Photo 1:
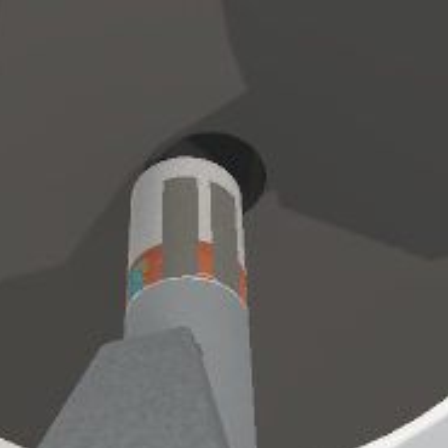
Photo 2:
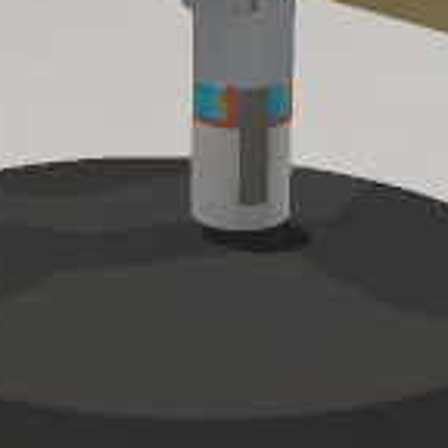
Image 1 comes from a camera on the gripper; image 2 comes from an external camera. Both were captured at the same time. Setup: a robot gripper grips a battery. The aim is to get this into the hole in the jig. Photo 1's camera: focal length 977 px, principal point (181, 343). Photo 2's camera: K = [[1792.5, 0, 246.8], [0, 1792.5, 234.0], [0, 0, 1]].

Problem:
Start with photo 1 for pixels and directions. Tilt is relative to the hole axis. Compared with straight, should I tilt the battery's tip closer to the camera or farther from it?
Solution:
Farther from the camera.
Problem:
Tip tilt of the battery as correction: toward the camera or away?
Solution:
As correction, the tip should be tilted 2.6° away from the camera.
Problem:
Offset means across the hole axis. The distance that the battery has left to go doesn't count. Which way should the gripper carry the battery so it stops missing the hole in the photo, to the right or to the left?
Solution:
It should carry it to the right.
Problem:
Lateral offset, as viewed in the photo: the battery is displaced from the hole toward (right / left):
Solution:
Left
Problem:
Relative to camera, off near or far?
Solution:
Far
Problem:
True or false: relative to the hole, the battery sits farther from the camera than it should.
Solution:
True
